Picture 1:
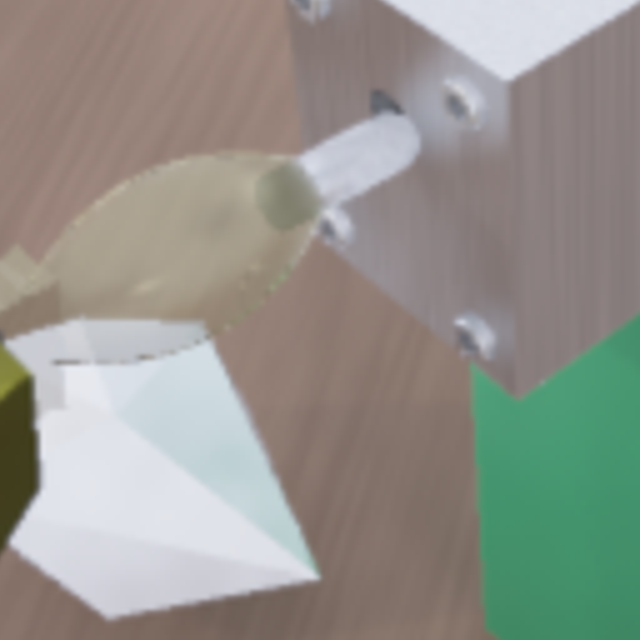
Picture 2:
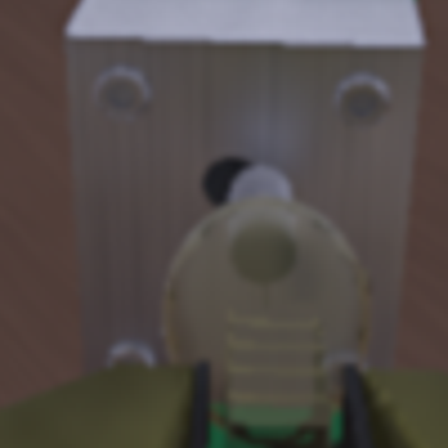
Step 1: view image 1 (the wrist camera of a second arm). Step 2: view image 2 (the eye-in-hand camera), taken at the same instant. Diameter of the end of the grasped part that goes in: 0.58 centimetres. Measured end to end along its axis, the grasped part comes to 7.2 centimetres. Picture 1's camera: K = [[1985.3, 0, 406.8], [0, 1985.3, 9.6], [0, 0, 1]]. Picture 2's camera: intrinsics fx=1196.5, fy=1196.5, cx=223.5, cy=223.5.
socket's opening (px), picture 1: (389, 117)
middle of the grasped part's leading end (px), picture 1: (404, 134)
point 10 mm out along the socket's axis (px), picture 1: (311, 164)
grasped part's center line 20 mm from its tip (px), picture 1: (248, 217)
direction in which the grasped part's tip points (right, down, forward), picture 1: [0.73, -0.35, 0.59]
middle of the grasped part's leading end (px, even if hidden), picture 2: (260, 189)
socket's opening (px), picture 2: (232, 184)
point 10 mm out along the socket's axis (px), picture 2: (226, 231)
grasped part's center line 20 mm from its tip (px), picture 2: (264, 267)
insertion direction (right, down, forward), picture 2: [0.07, -0.47, 0.88]
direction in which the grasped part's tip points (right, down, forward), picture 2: [0.01, -0.36, 0.93]
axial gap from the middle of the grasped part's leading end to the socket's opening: 0.4 mm
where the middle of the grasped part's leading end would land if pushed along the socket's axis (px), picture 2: (260, 187)
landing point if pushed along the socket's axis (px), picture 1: (408, 132)
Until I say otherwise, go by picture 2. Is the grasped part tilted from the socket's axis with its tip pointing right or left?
left
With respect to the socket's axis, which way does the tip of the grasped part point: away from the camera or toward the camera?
away
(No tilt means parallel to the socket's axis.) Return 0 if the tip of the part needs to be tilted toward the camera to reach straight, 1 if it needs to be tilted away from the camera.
0
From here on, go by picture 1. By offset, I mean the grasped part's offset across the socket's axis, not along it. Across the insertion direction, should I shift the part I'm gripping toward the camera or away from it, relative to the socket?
I should shift it away from the camera.
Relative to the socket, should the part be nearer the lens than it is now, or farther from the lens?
Farther
